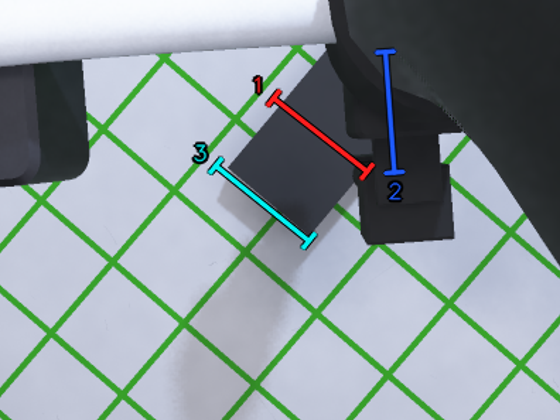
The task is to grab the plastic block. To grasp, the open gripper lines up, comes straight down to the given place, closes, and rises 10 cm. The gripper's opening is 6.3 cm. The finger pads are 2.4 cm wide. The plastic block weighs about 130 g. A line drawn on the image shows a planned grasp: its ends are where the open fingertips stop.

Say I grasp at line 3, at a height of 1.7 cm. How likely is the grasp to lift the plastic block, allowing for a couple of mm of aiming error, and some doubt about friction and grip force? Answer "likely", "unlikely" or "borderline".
likely
